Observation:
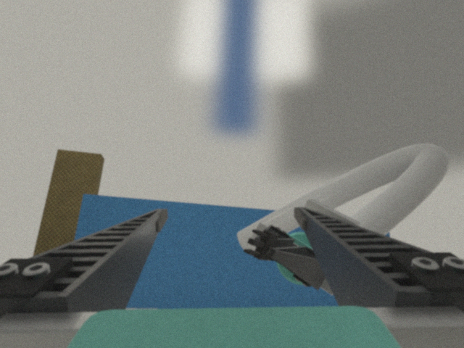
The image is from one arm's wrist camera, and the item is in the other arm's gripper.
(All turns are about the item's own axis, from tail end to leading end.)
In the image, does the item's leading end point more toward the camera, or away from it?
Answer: toward
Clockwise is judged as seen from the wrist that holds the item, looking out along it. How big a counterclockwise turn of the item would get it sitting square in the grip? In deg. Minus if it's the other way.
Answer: 7
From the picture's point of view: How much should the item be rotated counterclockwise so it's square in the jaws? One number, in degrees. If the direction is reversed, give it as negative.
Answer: -7
